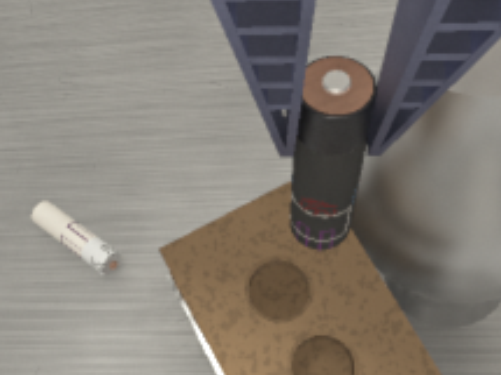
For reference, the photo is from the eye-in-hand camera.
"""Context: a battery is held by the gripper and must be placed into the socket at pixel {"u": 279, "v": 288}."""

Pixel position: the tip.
(320, 224)

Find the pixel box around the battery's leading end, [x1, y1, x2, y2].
[290, 198, 350, 250]

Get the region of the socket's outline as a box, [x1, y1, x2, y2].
[248, 259, 309, 318]

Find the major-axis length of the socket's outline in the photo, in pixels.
61

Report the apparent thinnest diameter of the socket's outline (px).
59

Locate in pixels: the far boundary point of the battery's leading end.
(325, 198)

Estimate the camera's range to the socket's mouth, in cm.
18.3 cm

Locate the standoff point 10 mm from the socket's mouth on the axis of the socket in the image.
(280, 278)

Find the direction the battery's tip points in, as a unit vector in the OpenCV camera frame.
[0.05, 0.47, 0.88]

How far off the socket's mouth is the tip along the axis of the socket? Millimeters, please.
Hard to tell from nearly end-on: probably 6 to 25 mm. A side view would settle it.

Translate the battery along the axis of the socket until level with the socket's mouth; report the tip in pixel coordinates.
(315, 242)

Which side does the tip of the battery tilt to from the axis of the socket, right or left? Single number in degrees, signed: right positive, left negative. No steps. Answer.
3

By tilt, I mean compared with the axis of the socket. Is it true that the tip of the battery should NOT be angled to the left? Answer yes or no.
no

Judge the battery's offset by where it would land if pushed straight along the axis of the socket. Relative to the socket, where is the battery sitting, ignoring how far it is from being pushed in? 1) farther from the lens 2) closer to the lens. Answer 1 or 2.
1

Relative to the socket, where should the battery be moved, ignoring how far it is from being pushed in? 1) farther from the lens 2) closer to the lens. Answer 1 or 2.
2

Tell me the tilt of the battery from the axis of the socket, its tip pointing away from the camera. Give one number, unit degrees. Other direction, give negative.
-10

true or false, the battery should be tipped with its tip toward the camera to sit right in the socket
false

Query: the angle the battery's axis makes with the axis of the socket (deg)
11
